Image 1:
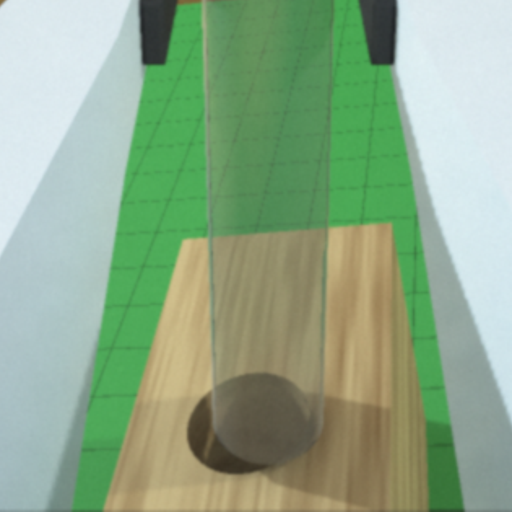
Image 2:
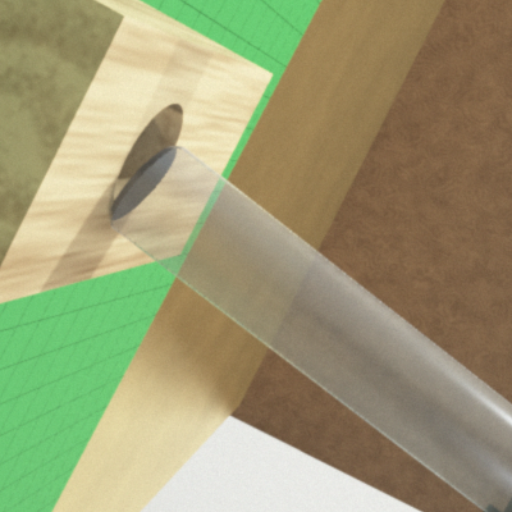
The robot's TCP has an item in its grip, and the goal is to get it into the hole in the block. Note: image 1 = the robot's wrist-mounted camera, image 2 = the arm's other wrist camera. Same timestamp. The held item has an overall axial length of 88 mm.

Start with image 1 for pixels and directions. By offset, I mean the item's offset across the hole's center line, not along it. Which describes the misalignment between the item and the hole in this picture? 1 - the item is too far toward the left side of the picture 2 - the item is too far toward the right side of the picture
2

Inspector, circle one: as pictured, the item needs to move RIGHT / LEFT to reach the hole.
Left

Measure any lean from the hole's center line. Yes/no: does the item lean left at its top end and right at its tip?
no

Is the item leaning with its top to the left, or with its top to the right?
Top to the right

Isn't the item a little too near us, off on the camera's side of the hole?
Yes

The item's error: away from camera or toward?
Toward the camera.

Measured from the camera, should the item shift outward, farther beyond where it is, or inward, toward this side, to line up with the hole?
Outward

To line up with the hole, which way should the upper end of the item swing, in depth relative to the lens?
Away from the lens
